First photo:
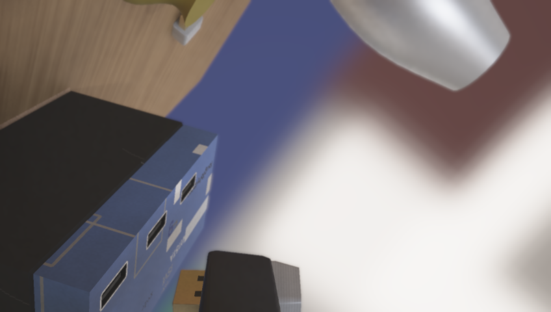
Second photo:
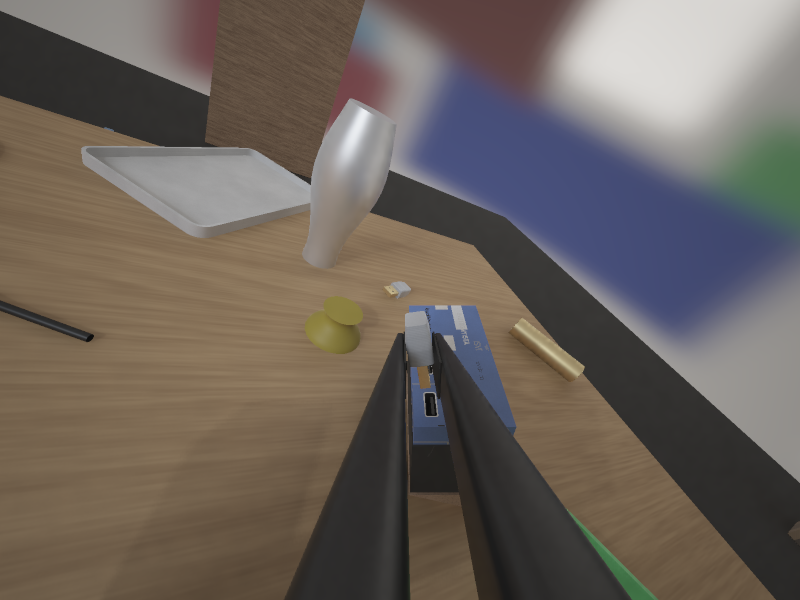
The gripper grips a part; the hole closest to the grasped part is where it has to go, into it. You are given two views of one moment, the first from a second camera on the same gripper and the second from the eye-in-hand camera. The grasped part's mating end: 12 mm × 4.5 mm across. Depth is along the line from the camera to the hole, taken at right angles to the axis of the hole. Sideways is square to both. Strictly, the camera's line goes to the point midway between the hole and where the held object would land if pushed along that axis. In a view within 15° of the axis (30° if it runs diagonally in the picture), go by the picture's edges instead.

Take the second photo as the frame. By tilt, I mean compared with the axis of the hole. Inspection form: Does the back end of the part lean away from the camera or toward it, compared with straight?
The back end leans 12° away from the camera.
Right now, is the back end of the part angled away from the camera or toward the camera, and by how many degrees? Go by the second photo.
Away from the camera, 12 degrees
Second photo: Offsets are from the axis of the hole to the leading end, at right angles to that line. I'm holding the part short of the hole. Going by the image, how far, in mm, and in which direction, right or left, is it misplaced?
3 mm, left
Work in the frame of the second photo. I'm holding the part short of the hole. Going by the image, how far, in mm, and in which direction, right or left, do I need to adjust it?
3 mm, right
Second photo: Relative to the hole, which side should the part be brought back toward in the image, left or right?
Right
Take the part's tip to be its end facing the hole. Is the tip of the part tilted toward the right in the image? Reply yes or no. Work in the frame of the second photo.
yes
